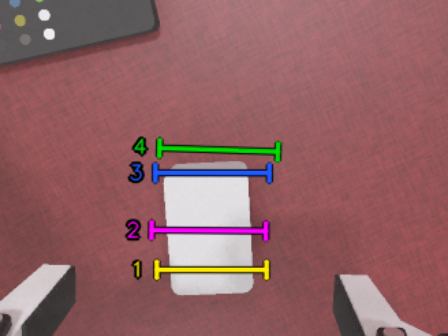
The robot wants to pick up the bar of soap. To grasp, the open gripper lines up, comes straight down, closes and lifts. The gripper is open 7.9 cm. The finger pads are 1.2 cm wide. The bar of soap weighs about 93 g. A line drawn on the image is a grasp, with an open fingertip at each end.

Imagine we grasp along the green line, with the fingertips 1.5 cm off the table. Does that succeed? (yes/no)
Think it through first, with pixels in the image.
Open fingertips: [159, 148] and [277, 151]
Way in: clear.
Between the pads: nothing. They close 0.5 cm to the side of it.
Answer: no
